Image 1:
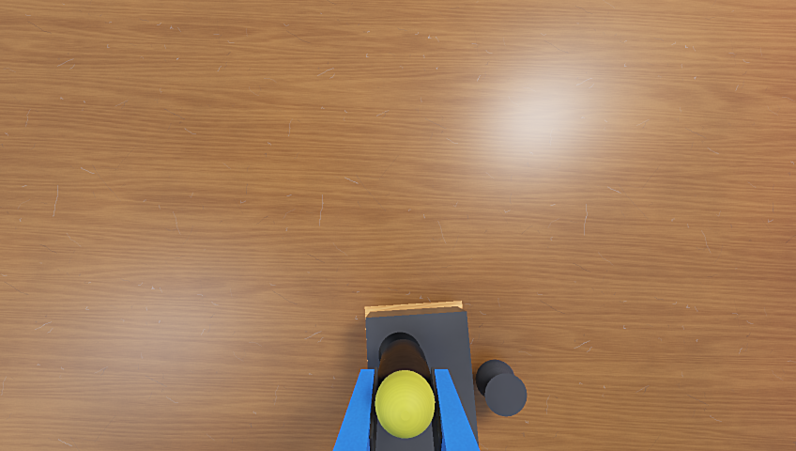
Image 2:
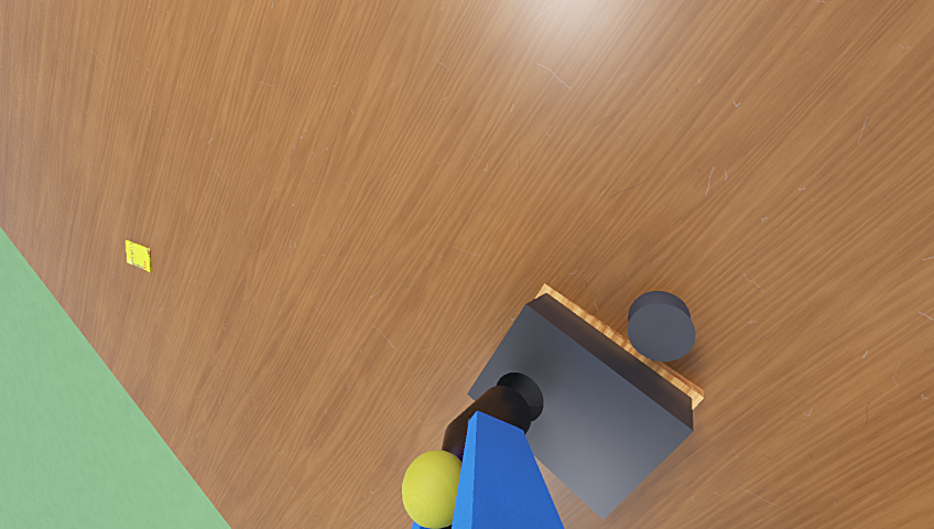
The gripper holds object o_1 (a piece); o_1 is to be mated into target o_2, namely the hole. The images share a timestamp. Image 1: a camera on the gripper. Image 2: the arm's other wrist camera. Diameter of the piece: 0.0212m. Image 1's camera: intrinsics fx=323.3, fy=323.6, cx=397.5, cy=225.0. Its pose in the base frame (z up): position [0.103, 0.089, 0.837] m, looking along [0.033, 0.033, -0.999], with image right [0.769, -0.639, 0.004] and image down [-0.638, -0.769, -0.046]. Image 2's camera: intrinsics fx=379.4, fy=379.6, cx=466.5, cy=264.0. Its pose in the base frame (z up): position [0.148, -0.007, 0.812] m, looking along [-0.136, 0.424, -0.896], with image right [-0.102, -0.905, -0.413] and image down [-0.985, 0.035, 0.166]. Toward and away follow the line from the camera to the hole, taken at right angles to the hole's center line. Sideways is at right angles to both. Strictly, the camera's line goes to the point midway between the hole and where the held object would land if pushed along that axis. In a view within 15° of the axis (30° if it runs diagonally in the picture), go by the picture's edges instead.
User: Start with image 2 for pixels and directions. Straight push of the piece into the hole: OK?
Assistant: Not yet. Move the piece 1 mm away from the viewer. Then guide it straight in.
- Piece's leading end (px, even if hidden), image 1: [403, 362]
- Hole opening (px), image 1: [399, 354]
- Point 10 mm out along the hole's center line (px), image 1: [400, 359]
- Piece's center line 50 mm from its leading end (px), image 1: [405, 405]
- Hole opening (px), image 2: [518, 397]
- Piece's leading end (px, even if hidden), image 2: [505, 411]
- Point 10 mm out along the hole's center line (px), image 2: [509, 407]
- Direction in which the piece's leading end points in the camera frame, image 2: [0.49, -0.11, 0.86]
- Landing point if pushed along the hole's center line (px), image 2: [520, 395]
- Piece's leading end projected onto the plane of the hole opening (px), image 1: [402, 354]
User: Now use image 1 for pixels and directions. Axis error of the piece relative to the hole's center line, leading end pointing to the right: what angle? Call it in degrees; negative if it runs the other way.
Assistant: 0
